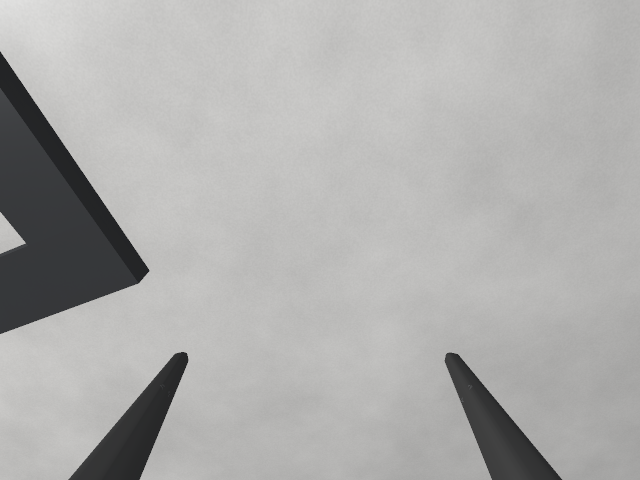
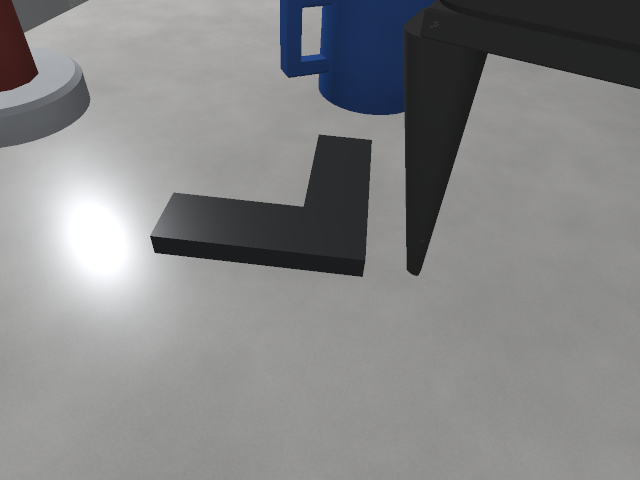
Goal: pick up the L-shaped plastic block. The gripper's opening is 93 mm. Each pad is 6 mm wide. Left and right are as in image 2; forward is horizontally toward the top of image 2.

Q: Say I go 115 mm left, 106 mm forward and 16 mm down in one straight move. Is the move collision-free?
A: Yes
